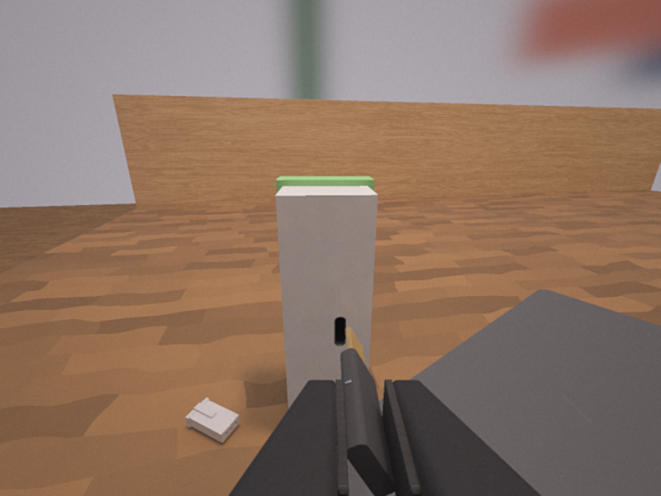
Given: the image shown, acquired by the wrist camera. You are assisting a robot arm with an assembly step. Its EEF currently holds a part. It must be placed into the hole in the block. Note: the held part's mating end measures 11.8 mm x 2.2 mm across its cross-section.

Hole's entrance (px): (340, 331)
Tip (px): (354, 337)
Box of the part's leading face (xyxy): [346, 326, 362, 348]
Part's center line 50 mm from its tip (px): (370, 463)
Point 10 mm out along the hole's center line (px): (342, 346)
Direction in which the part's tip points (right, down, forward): [0.00, -0.31, 0.95]
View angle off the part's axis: 35°
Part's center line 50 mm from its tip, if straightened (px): (378, 467)
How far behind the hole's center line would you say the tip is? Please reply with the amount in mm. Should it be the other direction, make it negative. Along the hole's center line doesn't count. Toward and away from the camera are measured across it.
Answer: -2.3
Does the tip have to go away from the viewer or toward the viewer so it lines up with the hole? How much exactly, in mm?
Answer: Away, 2.3 mm
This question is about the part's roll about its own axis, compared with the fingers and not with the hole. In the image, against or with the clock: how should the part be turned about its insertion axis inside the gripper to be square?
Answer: with the clock
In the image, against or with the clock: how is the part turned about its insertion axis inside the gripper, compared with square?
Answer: against the clock
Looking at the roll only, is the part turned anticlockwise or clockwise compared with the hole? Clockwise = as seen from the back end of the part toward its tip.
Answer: Anticlockwise
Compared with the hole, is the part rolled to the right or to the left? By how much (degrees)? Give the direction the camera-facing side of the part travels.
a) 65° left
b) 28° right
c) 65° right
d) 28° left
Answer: d
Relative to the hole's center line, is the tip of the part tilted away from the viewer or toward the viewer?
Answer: Away
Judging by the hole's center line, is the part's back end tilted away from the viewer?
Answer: No
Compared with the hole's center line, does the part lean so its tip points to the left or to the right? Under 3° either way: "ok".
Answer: ok
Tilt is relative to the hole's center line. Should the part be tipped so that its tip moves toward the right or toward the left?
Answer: Its tip should move toward the left.
